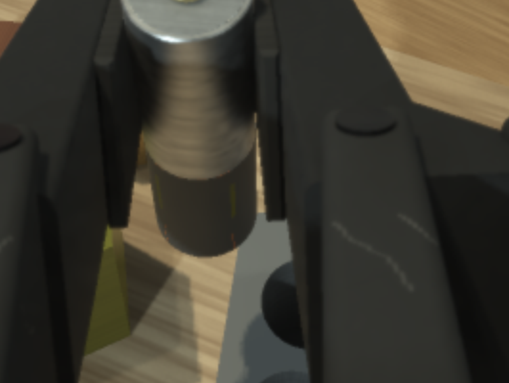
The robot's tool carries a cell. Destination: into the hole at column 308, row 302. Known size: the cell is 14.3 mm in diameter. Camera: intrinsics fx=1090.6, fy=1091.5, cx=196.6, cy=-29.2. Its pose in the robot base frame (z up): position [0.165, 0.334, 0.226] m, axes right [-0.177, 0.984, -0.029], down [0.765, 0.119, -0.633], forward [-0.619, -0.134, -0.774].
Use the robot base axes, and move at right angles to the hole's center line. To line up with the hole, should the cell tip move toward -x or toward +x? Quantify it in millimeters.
-x, 2.3 mm

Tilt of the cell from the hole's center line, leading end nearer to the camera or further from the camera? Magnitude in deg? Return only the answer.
Nearer, 1 deg

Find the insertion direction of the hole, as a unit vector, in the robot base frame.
[0.00, 0.00, -1.00]

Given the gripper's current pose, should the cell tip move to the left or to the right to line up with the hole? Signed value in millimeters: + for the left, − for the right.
-15.9

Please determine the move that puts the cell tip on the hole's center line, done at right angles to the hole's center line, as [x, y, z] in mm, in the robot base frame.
[-2.3, 15.7, 0.0]

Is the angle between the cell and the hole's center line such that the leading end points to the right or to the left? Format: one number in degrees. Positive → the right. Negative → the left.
1

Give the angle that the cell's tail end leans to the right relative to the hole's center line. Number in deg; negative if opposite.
-1

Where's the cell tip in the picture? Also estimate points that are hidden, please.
(206, 211)

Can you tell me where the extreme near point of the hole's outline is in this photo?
(307, 349)

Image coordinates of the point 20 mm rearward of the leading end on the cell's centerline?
(199, 136)

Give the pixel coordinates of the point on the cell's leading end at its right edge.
(257, 214)

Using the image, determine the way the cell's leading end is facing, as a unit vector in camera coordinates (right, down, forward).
[0.05, 0.65, 0.76]

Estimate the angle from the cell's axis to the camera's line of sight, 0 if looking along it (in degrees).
28 deg

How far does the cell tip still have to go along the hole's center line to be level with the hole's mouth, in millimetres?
31.6 mm

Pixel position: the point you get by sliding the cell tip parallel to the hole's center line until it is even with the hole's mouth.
(210, 301)

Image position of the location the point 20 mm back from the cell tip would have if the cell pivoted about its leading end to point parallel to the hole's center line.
(203, 138)

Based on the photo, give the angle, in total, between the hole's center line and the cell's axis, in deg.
2 deg
